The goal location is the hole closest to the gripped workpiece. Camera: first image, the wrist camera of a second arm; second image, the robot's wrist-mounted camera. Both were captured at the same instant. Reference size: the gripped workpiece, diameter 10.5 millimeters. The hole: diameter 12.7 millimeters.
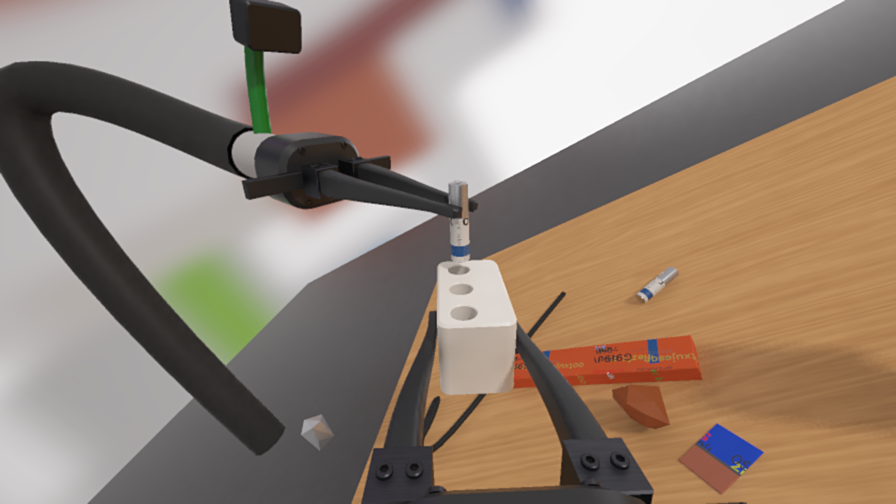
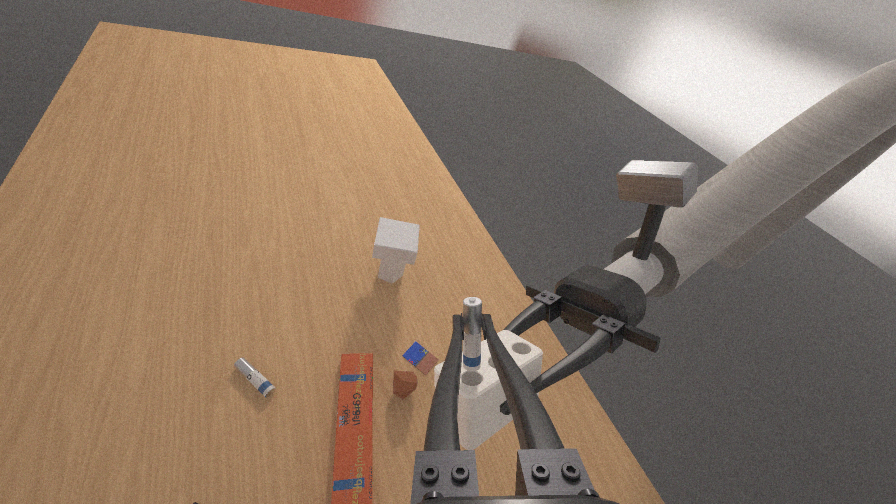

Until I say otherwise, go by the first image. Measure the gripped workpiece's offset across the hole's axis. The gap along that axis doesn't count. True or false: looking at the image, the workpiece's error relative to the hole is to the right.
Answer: True

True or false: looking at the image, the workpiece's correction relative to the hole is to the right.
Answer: False

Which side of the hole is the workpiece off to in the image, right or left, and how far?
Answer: Right, 1 mm
